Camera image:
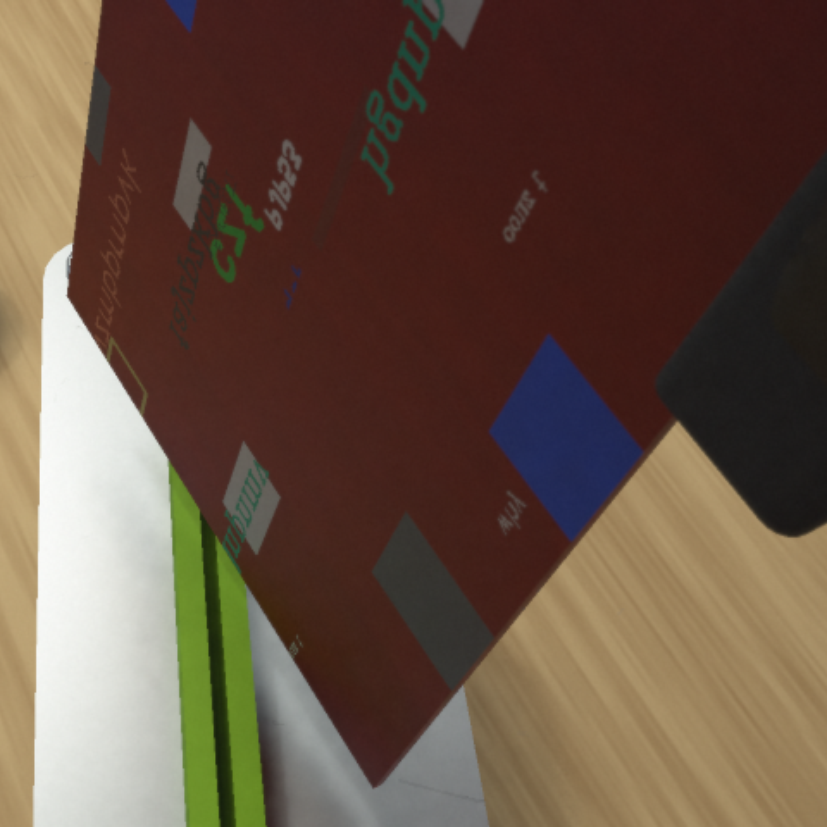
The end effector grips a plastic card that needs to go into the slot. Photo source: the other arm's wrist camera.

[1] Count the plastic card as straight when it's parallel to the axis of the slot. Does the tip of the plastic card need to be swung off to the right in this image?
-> Yes.
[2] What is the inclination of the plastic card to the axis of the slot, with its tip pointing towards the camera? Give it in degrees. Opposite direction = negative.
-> -6
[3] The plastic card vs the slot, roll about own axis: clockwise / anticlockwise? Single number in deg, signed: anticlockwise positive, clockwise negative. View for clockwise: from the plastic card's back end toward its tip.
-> +28
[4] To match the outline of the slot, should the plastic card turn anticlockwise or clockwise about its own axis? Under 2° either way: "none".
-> clockwise
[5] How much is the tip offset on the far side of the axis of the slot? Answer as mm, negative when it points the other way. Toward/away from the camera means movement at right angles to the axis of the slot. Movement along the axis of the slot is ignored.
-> -0.2
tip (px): (210, 519)
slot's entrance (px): (208, 543)
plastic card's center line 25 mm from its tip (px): (262, 363)
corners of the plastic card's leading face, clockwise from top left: (73, 307), (81, 304), (372, 769), (363, 774)
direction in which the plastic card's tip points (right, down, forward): [-0.10, 0.53, 0.85]
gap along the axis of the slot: 4.1 mm
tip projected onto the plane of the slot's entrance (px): (208, 544)
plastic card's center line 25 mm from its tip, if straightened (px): (225, 334)
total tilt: 9°
